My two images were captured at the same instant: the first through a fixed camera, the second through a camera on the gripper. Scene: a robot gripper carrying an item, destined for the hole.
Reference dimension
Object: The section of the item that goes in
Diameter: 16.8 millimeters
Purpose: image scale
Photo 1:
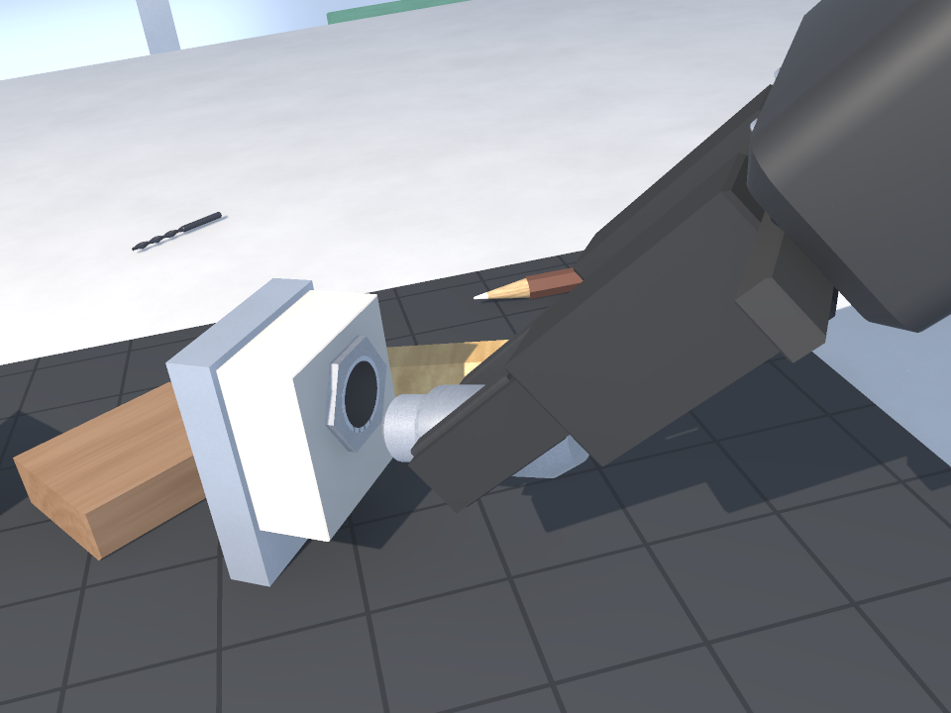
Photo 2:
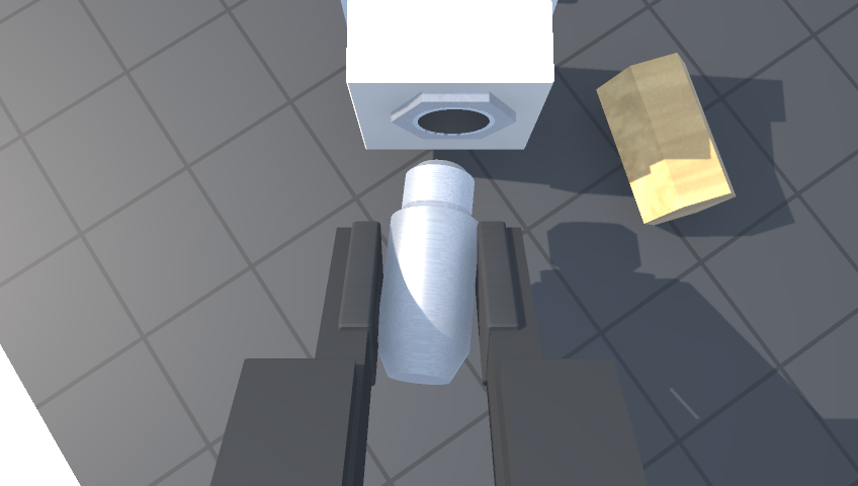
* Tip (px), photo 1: (395, 427)
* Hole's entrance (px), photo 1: (361, 394)
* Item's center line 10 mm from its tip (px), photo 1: (429, 428)
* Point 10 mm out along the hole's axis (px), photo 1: (396, 398)
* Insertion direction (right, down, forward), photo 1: [-0.93, -0.08, 0.37]
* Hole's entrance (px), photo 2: (453, 122)
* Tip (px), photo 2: (440, 170)
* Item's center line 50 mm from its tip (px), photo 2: (419, 375)
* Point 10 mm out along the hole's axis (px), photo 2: (453, 162)
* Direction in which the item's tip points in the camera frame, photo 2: [0.10, -0.94, 0.34]
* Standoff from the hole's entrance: 10 mm
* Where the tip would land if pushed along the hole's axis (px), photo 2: (440, 131)
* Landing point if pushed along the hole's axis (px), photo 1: (360, 423)
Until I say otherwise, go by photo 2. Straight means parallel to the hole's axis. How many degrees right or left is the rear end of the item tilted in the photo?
6° left.
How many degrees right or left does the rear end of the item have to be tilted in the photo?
6° right.
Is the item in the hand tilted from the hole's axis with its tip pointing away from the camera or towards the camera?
Away
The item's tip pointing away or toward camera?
away
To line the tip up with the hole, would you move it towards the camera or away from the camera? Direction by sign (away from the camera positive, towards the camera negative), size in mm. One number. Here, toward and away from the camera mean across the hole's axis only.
-7
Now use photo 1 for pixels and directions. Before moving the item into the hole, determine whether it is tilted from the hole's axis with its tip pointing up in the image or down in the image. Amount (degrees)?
Down, 5°
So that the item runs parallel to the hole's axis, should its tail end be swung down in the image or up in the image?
Down
